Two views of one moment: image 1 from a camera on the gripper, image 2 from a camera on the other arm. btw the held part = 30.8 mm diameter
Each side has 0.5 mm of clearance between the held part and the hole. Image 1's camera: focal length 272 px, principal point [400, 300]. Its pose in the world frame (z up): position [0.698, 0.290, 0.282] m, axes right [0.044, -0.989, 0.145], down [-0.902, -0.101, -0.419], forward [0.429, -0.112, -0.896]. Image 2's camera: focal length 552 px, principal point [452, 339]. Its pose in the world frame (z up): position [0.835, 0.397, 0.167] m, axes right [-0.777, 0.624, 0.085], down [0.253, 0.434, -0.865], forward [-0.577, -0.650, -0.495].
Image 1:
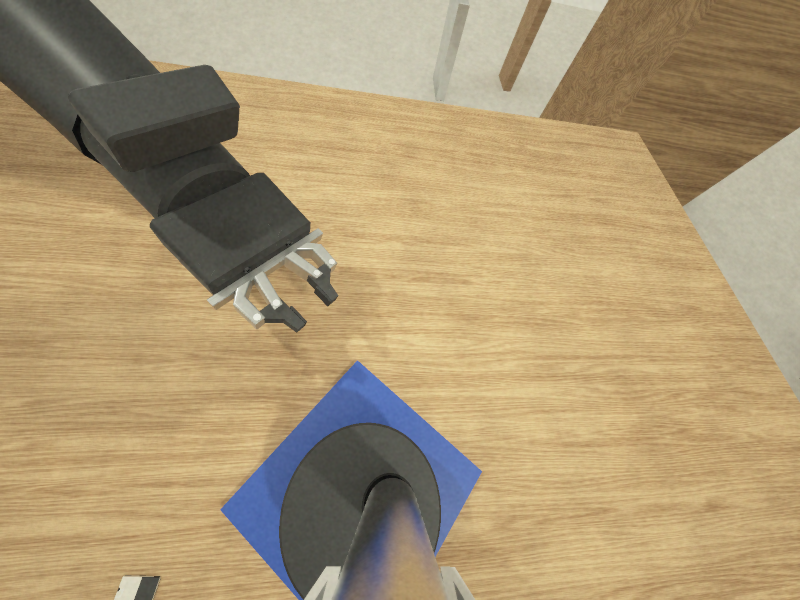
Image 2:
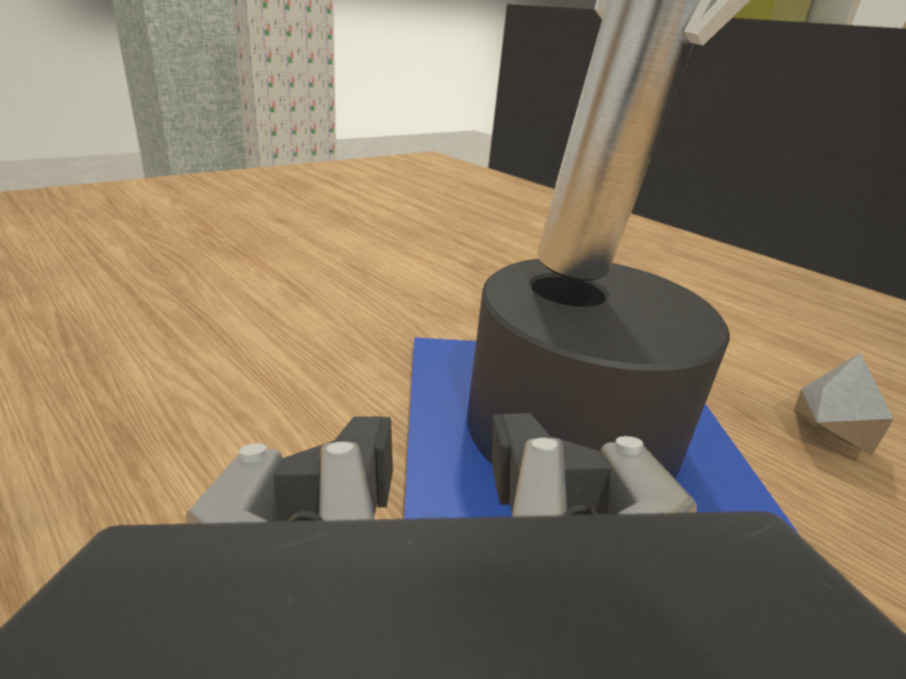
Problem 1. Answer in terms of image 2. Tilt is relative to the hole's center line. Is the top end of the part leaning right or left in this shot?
Right.
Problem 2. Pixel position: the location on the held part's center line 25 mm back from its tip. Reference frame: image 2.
[589, 208]
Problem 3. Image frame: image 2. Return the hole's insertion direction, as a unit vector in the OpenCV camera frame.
[-0.09, 0.86, 0.49]
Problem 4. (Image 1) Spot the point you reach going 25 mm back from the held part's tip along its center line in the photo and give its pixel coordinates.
[391, 520]
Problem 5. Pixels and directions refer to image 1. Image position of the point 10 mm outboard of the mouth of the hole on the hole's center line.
[390, 509]
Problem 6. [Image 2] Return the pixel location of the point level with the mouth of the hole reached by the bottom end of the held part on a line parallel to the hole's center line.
[566, 288]
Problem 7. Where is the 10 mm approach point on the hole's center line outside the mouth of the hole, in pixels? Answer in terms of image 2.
[573, 267]
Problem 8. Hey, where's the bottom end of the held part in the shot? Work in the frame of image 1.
[391, 507]
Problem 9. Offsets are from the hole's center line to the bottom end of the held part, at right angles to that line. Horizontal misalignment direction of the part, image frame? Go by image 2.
left
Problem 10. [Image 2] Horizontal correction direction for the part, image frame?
right
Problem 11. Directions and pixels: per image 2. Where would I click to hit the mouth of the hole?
[568, 288]
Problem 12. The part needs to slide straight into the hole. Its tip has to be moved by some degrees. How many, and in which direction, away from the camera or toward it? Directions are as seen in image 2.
4 degrees, toward the camera.
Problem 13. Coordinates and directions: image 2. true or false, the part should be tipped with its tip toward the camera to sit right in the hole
true
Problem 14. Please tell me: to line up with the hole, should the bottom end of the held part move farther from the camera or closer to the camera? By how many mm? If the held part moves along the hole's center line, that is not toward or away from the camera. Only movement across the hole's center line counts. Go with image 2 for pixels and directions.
0.5 mm farther
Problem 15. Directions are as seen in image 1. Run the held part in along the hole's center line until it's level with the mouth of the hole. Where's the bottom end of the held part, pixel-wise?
[389, 503]
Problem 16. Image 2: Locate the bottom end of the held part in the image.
[571, 264]
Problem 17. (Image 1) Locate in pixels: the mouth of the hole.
[389, 504]
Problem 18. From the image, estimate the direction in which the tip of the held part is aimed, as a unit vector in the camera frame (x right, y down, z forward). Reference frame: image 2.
[-0.17, 0.81, 0.57]
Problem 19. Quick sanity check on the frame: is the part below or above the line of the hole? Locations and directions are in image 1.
Above
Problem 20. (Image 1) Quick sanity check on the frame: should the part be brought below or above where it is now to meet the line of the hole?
Below
